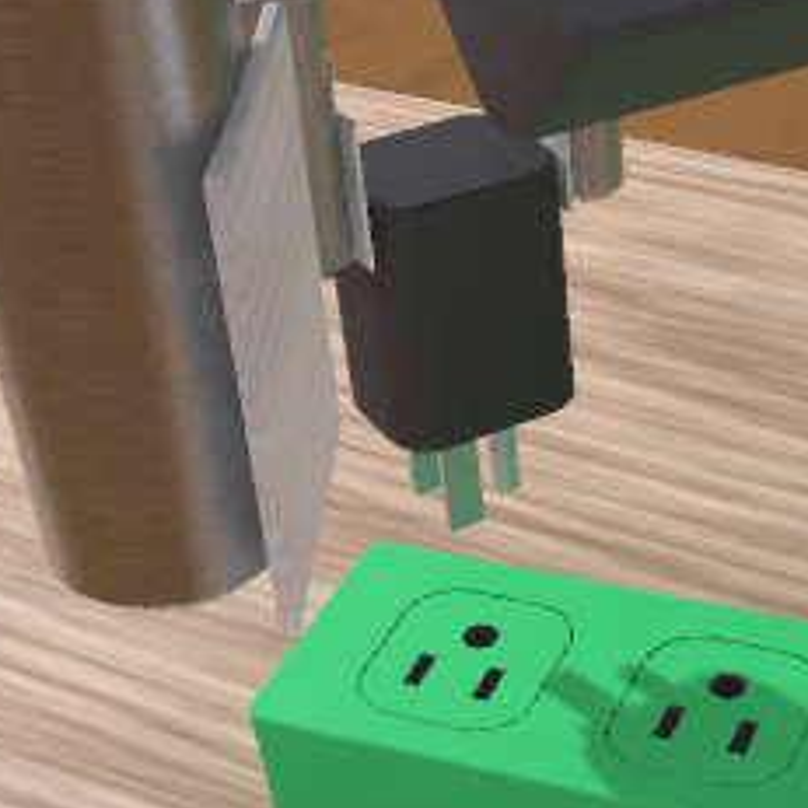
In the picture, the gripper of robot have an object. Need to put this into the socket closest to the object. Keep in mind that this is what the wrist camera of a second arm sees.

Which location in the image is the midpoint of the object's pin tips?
[476, 497]
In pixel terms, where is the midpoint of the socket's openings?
[466, 657]
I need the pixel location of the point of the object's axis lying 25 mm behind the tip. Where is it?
[460, 364]
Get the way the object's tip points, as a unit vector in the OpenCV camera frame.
[0.04, 0.78, 0.63]
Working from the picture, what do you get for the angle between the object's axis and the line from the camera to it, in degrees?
57
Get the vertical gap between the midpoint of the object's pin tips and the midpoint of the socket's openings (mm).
25.1
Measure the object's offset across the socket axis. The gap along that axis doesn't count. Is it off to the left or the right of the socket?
right
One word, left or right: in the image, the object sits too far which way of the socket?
right
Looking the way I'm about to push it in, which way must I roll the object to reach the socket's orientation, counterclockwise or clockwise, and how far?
Counterclockwise, 38°.
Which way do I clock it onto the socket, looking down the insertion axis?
Counterclockwise
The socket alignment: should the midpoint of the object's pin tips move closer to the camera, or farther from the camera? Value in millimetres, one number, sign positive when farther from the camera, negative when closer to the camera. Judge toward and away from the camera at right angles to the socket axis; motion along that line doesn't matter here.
-10.4
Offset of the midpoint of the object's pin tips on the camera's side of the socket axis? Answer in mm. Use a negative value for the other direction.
-10.4
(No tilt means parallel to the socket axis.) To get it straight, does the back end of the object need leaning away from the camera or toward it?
Toward the camera
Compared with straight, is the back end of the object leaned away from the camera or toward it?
Away from the camera
